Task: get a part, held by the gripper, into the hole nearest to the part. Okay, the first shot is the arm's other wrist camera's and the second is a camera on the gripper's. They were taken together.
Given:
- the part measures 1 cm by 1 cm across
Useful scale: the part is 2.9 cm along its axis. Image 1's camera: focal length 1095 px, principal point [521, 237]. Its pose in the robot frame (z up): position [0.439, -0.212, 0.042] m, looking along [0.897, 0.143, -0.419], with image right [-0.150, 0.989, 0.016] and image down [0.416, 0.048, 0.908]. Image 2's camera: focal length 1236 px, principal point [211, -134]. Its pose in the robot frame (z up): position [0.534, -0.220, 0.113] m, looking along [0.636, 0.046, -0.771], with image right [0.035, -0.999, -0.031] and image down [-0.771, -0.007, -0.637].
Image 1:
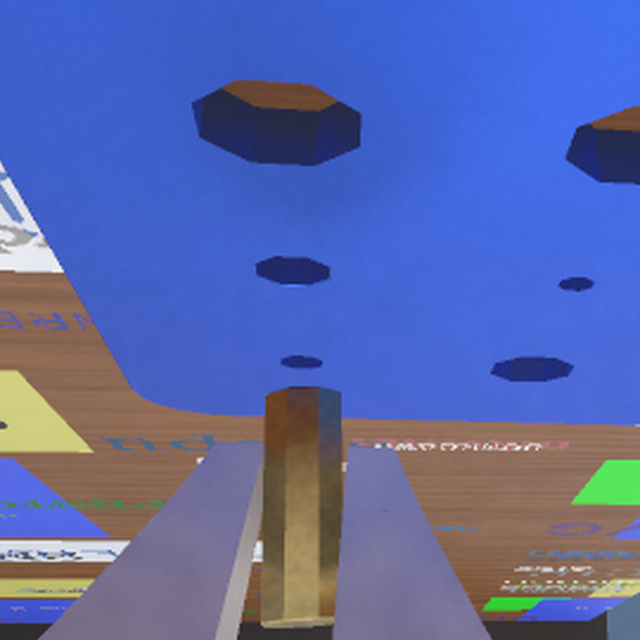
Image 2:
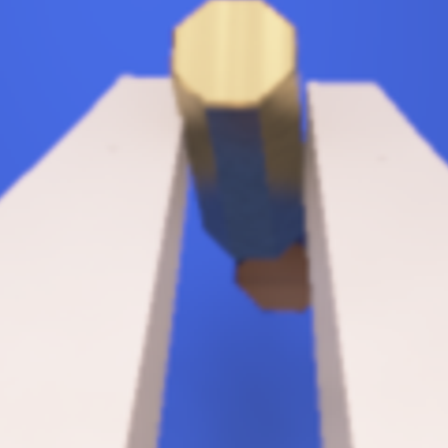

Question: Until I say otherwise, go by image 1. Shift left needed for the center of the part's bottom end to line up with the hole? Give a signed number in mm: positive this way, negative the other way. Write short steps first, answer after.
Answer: Tip at [304, 396], hole at [292, 272]
Gap along the axis ≈ 19.1 mm
Pushed straight in, it lands at [313, 265]
Its miss has a component of 19.6 px right
Scale that way ≈ 7.13 px/mm
Offset = 19.6 / 7.13 = 2.7 mm
Answer: 2.7
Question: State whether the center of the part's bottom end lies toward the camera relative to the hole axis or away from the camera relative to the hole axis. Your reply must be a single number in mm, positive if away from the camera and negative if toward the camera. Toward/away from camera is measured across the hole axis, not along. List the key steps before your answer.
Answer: Image 1: tip at [304, 396], hole at [292, 272]
Image 2: tip at [255, 211], hole at [283, 262]
Let g be the gap along the axis, d the offset away from image 1's camera, and s the offset to the right in image 1
s ≈ 2.8 mm
In image 1 it looks 16.5 mm out along the axis: 0.92 g + 0.38 d = 16.5
In image 2 it looks 4.6 mm out along the axis: 0.37 g + 0.93 d + 0.02 s = 4.6
Solving: g = 19.0 mm, d = -2.7 mm
Answer: -2.7
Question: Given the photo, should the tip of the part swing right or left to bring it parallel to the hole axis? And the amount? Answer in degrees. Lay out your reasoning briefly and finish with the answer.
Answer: Tip at [304, 396]
20 mm back along its center line: [302, 548]
If it were straight, that would be at [293, 548]
The difference has a component of 9.3 px right
At about 8.0 px/mm, that's 9.3 / 8.0 = 1.2 mm
Its tail end leans asin(1.2 / 20) = 3° that way, so its tip points left
Answer: Right, 3°
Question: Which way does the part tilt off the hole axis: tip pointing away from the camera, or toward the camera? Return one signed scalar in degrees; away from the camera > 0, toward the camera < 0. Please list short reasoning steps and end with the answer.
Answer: If it were straight, the part would be seen about 74° from end-on
It's seen about 75° from end-on
Its tail end leans 75 - 74 = 1° away from the camera, so its tip points toward the camera
Answer: -1
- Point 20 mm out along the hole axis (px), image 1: [282, 407]
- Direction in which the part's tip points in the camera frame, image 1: [-0.07, -0.92, 0.39]
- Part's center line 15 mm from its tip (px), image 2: [245, 135]
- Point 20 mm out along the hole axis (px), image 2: [285, 182]
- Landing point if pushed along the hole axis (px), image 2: [256, 285]
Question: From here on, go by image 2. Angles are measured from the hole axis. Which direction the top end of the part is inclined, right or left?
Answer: It is inclined to the left.
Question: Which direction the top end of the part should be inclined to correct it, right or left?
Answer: It should be inclined to the right.
